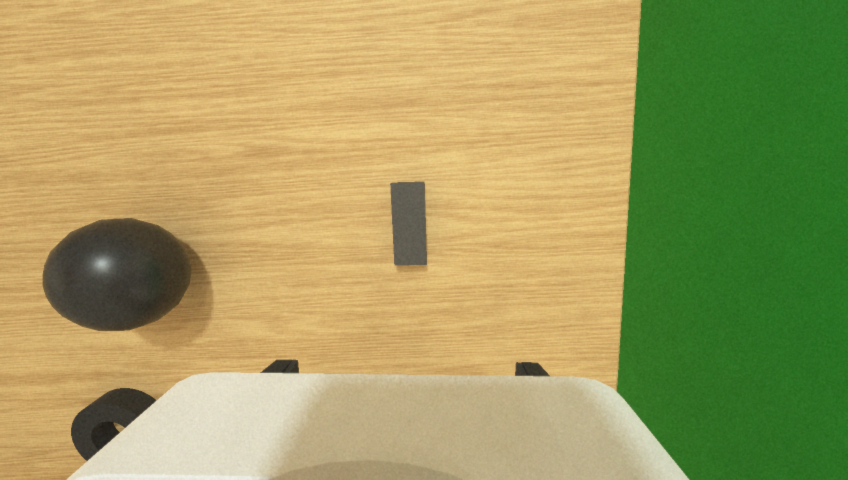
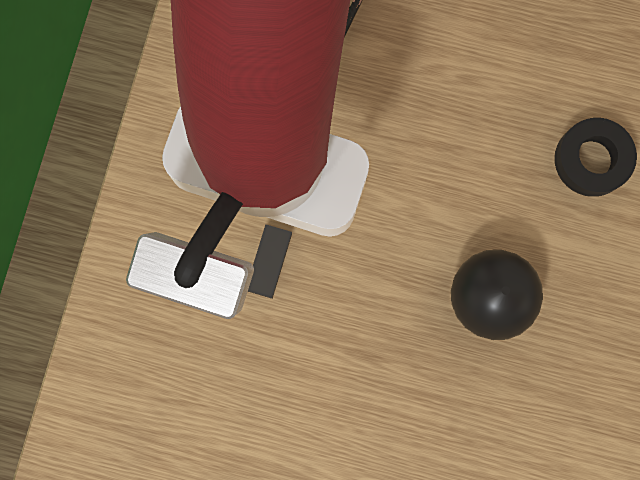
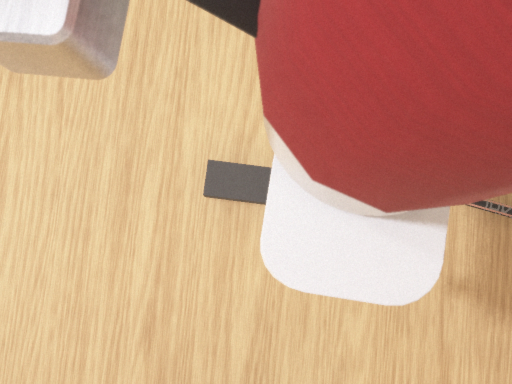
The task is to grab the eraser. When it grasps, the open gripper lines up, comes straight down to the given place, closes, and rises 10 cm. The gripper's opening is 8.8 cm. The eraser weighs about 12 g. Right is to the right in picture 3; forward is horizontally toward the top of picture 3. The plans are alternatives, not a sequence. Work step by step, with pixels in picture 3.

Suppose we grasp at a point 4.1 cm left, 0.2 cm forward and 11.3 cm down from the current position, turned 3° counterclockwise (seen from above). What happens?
Open fingertips: (241, 252) and (256, 116)
Their height above the table: 0.6 cm
Way in: clear.
The fingers overlap it by 0.7 cm from their tips.
Width at the pads: 2.2 cm
Once gripped, the pads press on it head-on.
Weight: about 12 g
Center of mass: (250, 184), 0.1 cm horizontally from the middle of where it's gripped
The pads can hold that.
Answer: It's held firmly, and lifts cleanly.

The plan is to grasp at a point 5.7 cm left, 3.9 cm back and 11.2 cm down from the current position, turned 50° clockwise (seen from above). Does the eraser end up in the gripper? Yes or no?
Open fingertips: (162, 284) and (282, 210)
Their height above the table: 0.6 cm
Way in: a finger hits the eraser at (283, 204).
Answer: No

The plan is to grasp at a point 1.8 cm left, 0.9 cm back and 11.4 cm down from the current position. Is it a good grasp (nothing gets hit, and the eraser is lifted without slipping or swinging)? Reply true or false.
Open fingertips: (274, 269) and (295, 133)
Their height above the table: 0.5 cm
Way in: clear.
The fingers overlap it by 0.8 cm from their tips.
Width at the pads: 2.2 cm
Once gripped, the pads press on it head-on.
Weight: about 12 g
Center of mass: (250, 184), 2.4 cm horizontally from the middle of where it's gripped
The pads can hold that.
Answer: true

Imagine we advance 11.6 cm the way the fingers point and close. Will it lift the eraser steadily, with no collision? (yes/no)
Open fingertips: (302, 255) and (322, 120)
Their height above the table: 0.2 cm
Way in: clear.
Between the pads: nothing. They close 0.8 cm to the side of it.
Answer: no

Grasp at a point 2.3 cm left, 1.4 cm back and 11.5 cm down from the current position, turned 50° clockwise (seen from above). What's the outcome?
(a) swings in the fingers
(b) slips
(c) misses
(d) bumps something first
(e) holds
Open fingertips: (218, 245) and (336, 173)
Their height above the table: 0.4 cm
Way in: clear.
The fingers overlap it by 0.9 cm from their tips.
They meet a corner or a slope.
That's too steep for friction to hold.
Answer: b

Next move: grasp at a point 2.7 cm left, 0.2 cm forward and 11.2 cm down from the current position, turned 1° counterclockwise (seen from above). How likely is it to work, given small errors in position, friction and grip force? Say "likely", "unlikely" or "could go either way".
Open fingertips: (261, 252) and (279, 115)
Their height above the table: 0.6 cm
Way in: clear.
The fingers overlap it by 0.6 cm from their tips.
Width at the pads: 2.2 cm
Once gripped, the pads press on it head-on.
Weight: about 12 g
Center of mass: (250, 184), 1.3 cm horizontally from the middle of where it's gripped
The pads can hold that.
Answer: likely
